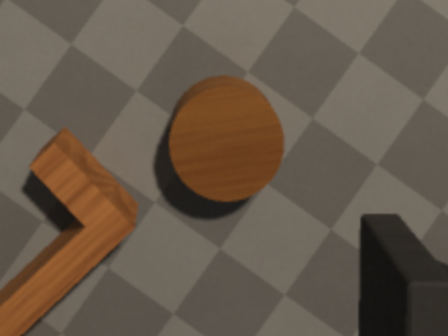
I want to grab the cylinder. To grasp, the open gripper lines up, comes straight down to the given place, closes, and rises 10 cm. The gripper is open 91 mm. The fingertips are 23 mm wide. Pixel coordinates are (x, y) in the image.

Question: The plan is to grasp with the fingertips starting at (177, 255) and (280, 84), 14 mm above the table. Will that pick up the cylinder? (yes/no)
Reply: yes
